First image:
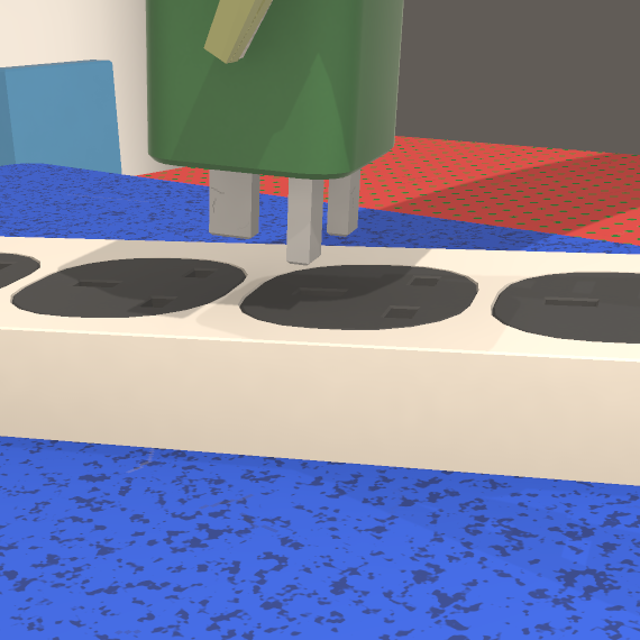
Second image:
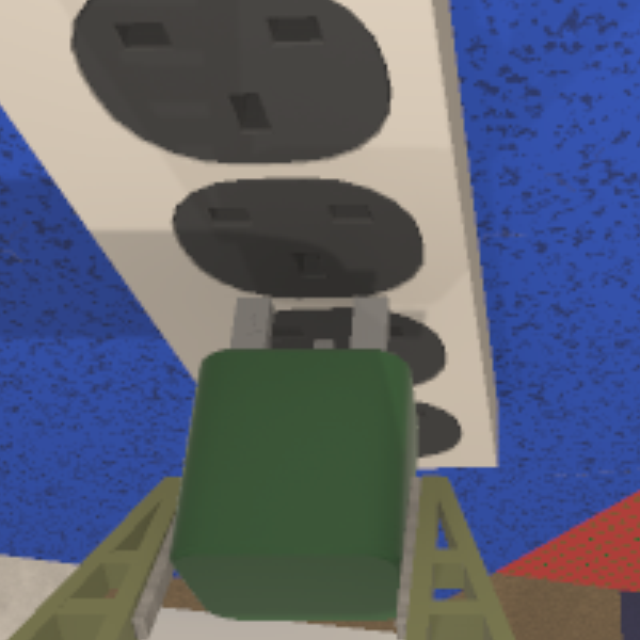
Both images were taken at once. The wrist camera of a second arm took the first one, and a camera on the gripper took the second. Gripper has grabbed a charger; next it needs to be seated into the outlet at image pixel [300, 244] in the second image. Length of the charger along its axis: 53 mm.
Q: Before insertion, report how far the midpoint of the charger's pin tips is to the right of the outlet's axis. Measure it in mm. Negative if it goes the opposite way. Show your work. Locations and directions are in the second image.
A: Leading end at [321, 328], outlet at [300, 244]
Gap along the axis ≈ 9.6 mm
Pushed straight in, it lands at [325, 287]
Its miss has a component of 28.6 px right
Scale that way ≈ 5.22 px/mm
Offset = 28.6 / 5.22 = 5.5 mm
So: 5.5
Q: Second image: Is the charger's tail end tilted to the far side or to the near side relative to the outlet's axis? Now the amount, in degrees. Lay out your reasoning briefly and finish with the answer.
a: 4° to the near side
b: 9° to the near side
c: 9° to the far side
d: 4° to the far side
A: Leading end at [321, 328]
50 mm back along its center line: [298, 571]
If it were straight, that would be at [297, 577]
The difference has a component of 6.0 px to the near side
At about 1.53 px/mm, that's 6.0 / 1.53 = 3.9 mm
Its tail end leans asin(3.9 / 50) = 4° that way, so its leading end points to the far side
So: a
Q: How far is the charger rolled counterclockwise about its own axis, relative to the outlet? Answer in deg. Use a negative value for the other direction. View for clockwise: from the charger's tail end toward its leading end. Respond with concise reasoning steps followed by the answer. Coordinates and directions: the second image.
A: Across its leading end, its midline runs from [249, 329] to [393, 328]
Matched to the outlet, that would run from [250, 331] to [392, 326]
So it's rolled about 3° clockwise
So: -3
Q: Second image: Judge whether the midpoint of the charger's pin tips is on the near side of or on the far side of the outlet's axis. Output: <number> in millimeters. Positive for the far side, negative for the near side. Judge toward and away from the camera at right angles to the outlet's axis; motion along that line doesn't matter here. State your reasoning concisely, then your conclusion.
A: The second image: leading end at [321, 328], outlet at [300, 244]
The first image: leading end at [273, 240], outlet at [360, 293]
Let g be the gap along the axis, d the offset away from the second image's camera, and s the offset to the right in the second image
s ≈ 5.5 mm
In the second image it looks 15.9 mm out along the axis: 0.84 g + 0.54 d - 0.01 s = 15.9
In the first image it looks -15.4 mm across the axis (right is positive): -0.88 d - 0.47 s = -15.4
Solving: g = 9.6 mm, d = 14.6 mm
So: 14.6
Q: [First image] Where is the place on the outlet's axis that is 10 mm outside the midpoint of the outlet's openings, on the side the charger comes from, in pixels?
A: [359, 238]
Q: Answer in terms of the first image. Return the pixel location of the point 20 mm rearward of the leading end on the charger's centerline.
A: [276, 125]
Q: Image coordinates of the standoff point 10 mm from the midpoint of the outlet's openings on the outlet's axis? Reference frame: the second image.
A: [295, 290]
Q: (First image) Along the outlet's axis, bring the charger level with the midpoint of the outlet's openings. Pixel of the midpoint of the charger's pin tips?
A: [275, 292]
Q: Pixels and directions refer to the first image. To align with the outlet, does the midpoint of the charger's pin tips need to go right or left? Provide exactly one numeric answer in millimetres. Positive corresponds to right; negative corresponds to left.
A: 15.3
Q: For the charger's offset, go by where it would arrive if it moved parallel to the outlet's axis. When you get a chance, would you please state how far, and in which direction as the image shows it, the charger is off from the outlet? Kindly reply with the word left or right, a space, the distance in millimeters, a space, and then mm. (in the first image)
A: left 15.3 mm
